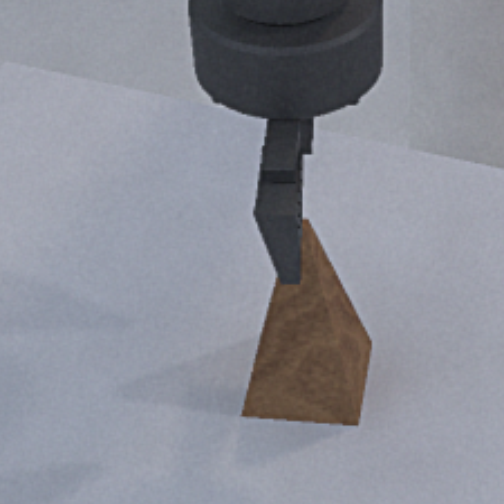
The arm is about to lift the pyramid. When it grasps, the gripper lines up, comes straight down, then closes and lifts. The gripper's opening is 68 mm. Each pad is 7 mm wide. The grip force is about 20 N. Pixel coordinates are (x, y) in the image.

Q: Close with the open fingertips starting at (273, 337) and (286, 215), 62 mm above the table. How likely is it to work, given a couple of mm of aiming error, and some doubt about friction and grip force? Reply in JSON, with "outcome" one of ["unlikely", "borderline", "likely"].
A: {"outcome": "likely"}
